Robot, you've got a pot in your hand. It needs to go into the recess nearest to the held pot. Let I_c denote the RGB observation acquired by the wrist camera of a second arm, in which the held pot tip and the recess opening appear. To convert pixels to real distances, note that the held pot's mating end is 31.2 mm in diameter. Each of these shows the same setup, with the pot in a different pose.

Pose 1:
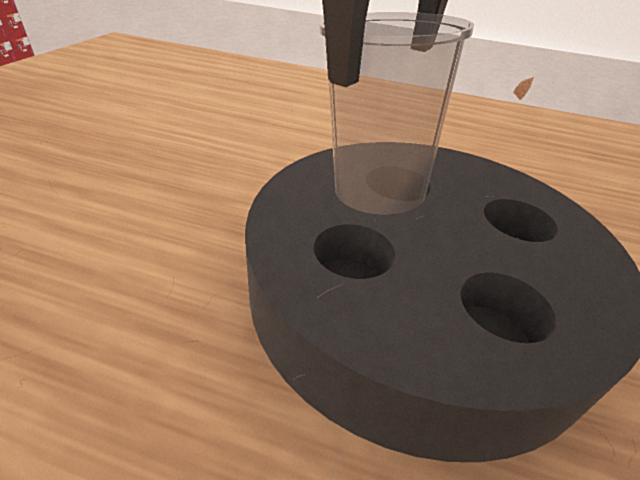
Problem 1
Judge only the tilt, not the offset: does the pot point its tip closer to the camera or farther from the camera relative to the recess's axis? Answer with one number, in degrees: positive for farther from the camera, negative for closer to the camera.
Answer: -2
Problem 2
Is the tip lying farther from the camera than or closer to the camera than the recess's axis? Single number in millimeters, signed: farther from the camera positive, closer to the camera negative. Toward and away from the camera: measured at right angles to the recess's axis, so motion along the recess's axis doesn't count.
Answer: -2.4
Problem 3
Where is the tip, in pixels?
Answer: (380, 190)

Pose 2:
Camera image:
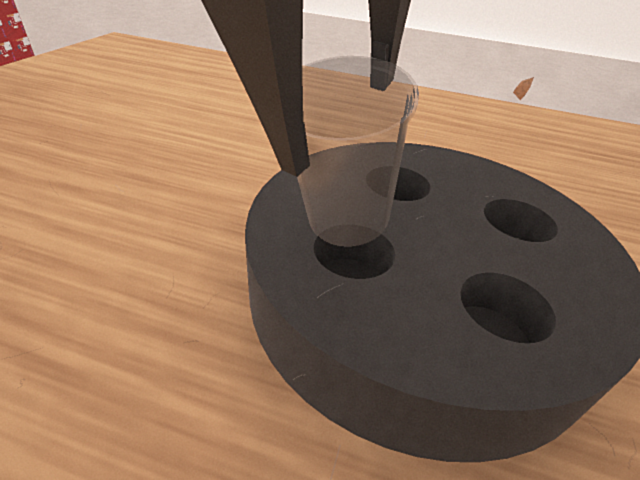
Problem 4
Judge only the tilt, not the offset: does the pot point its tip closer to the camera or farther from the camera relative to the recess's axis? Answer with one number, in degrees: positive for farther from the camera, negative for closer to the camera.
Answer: 14
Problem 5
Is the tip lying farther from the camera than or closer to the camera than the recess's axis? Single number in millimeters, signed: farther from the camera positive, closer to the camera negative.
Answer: 2.3
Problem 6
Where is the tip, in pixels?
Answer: (348, 213)

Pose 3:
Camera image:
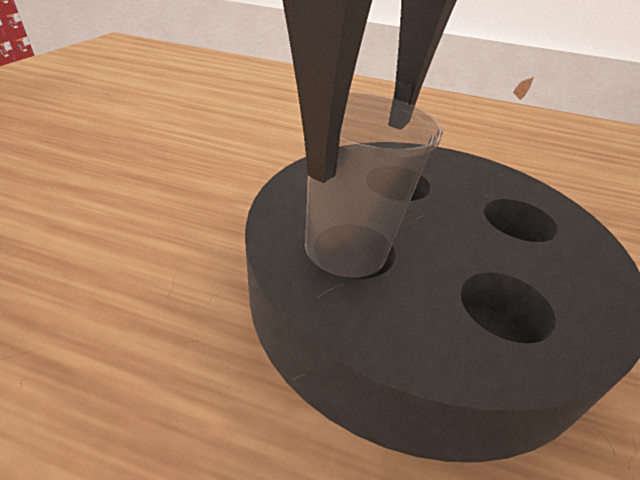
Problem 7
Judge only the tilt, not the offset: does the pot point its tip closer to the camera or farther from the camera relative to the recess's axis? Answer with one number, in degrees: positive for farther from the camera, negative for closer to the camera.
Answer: -1
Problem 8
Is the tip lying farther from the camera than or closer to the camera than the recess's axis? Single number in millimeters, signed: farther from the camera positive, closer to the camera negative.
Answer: -8.2
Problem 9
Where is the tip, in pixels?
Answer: (346, 248)

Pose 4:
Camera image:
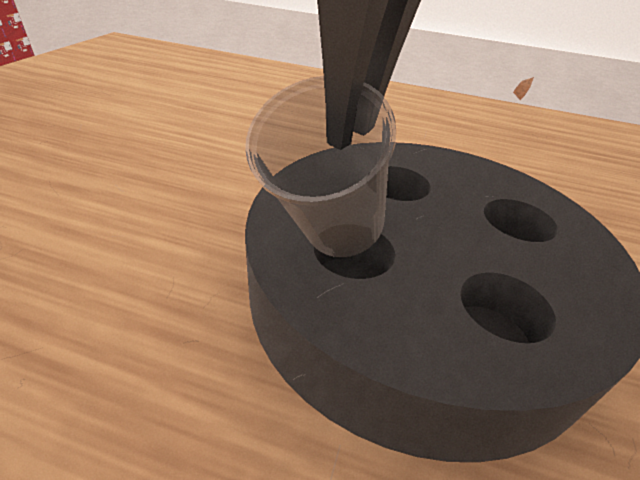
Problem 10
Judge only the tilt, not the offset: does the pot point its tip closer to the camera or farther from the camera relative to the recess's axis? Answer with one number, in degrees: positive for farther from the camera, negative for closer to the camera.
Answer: 28
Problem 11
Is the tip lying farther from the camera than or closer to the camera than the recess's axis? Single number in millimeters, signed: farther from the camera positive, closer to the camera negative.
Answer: 0.4
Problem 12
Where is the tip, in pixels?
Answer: (343, 219)

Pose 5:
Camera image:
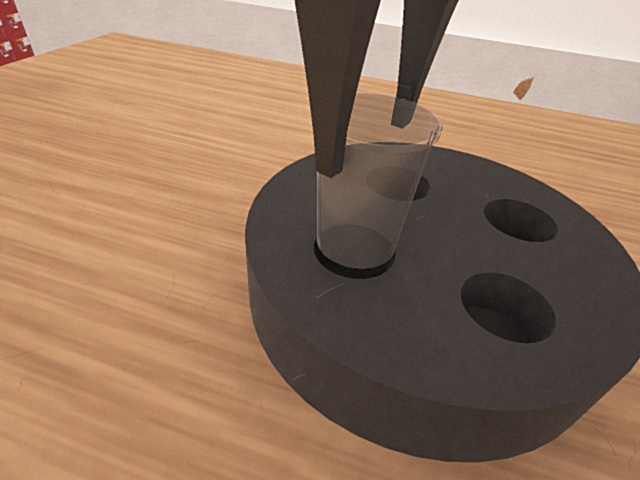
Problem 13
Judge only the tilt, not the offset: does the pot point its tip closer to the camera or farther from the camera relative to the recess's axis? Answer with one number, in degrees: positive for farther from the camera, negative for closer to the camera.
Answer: 0
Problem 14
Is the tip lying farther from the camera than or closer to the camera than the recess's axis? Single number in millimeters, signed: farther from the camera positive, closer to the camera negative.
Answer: 0.0
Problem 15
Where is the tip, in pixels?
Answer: (355, 241)
